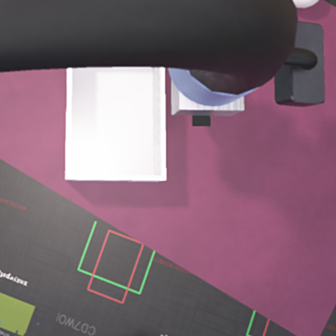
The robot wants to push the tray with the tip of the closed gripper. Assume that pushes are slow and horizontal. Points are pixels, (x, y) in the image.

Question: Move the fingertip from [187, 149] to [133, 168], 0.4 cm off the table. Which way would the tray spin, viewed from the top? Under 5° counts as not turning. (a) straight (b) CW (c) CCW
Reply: b
